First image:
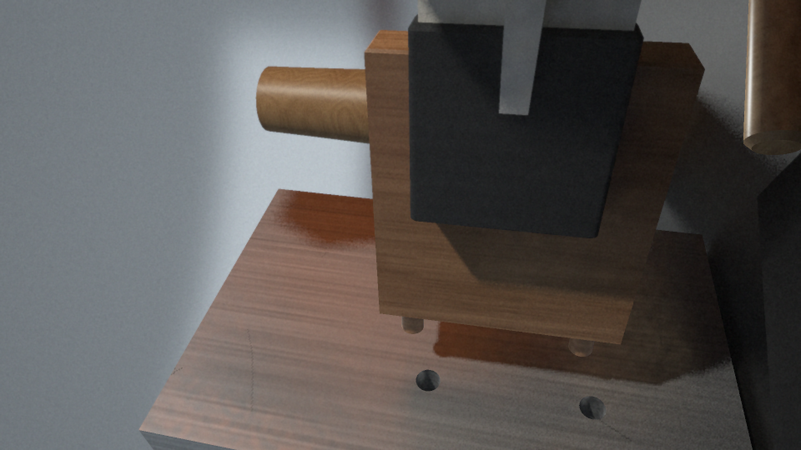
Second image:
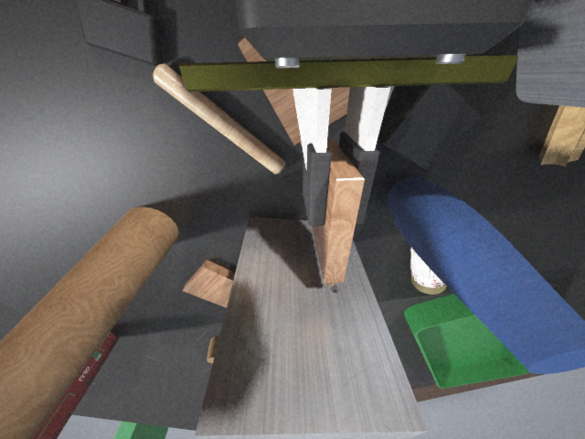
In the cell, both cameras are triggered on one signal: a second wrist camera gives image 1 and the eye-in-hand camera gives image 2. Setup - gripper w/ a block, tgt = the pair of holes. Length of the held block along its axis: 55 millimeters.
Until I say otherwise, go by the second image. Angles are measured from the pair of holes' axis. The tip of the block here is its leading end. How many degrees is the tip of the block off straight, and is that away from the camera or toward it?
3°, away from the camera

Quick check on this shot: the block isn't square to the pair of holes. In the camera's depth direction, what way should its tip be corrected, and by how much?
Toward the camera, 3°

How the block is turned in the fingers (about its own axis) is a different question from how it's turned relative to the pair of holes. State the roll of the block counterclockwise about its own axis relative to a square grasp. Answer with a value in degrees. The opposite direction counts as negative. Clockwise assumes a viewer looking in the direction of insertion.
0

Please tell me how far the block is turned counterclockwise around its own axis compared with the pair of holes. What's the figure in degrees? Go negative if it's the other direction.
1

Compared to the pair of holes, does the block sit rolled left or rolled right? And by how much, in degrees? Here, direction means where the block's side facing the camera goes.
1° right

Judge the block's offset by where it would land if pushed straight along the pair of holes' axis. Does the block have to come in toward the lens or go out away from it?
out

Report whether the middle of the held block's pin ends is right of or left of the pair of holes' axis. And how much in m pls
0.0037 m left

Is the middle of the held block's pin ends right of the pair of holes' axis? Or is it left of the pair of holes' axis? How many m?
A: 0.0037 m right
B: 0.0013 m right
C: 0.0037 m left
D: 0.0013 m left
C
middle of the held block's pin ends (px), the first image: [494, 338]
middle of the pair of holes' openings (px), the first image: [508, 393]
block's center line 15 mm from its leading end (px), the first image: [500, 278]
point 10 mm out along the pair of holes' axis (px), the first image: [512, 364]
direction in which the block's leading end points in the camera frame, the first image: [0.02, 0.80, 0.59]
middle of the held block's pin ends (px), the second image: [323, 258]
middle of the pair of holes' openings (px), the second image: [329, 265]
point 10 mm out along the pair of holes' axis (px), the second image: [332, 252]
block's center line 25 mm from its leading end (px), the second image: [327, 220]
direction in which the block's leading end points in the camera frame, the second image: [0.02, 0.80, 0.59]
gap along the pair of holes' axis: 0.0092 m
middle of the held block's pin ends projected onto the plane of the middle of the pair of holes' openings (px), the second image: [320, 270]
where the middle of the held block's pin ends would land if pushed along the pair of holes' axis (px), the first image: [491, 366]

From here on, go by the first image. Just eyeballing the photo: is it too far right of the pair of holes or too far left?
It's too far left.

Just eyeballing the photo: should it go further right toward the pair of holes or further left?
It should go further right.
